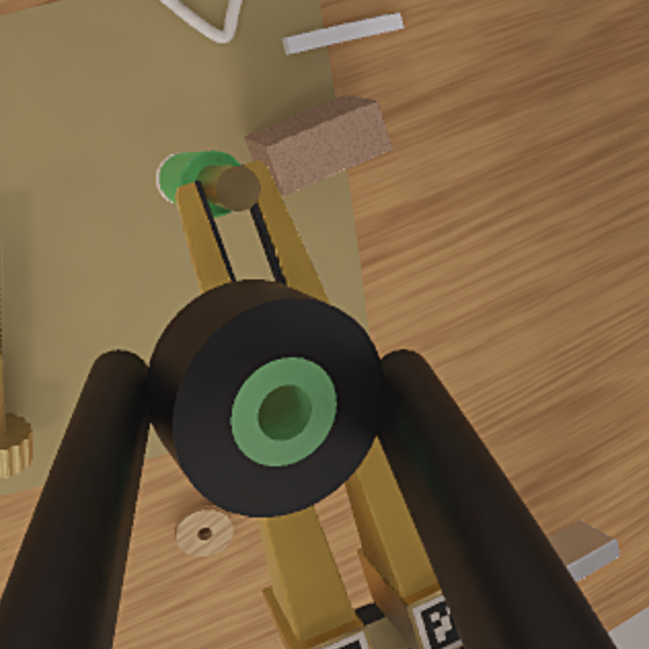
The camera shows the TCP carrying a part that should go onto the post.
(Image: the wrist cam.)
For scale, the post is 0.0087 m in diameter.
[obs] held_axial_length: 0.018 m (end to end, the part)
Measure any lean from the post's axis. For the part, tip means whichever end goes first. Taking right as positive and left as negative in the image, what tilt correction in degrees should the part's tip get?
10°
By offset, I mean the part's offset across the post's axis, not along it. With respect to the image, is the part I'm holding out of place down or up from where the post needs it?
down
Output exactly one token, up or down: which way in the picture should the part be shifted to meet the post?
up
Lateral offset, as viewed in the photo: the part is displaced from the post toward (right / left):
Left
